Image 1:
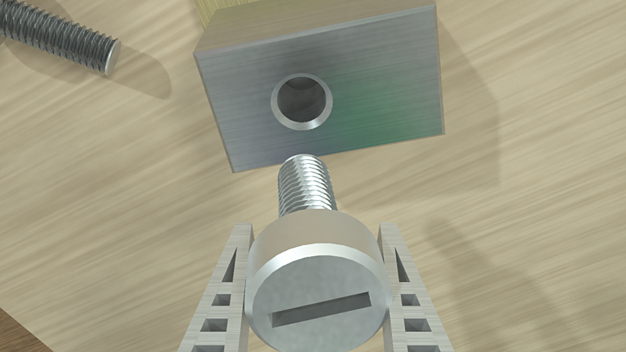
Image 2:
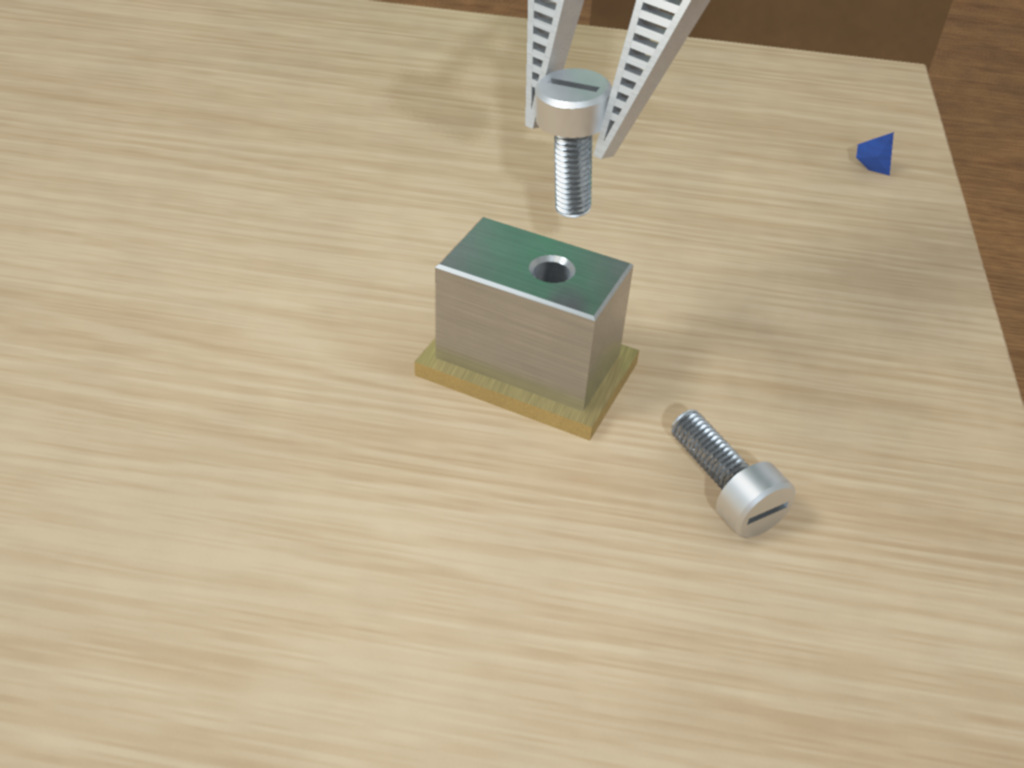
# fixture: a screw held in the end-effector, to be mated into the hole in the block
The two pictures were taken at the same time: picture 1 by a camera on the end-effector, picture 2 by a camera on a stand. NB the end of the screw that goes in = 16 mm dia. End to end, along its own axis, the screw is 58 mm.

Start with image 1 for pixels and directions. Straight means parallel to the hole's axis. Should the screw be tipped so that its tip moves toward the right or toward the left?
Its tip should move toward the right.
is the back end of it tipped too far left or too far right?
right
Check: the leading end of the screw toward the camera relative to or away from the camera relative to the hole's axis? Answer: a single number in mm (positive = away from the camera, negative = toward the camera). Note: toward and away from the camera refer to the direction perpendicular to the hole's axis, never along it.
+12.9
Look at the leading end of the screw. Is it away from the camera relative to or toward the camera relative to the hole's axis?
Away
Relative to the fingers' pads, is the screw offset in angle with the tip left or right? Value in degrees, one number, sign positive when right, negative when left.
-4.5
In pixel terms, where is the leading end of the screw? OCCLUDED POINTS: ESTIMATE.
(303, 176)
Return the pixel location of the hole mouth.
(301, 102)
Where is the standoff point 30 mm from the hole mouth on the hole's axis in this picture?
(302, 146)
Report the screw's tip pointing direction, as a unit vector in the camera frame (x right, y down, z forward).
[-0.08, -0.46, 0.88]
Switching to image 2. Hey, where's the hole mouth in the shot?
(552, 268)
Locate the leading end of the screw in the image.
(573, 208)
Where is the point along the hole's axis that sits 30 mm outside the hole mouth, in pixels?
(557, 211)
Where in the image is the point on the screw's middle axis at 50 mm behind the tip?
(573, 103)
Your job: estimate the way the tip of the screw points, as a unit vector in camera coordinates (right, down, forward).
[0.04, 0.71, 0.70]
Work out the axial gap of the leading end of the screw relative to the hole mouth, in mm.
25.2 mm
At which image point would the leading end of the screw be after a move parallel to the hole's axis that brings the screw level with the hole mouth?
(568, 255)
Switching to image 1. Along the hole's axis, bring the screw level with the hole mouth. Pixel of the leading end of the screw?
(302, 137)
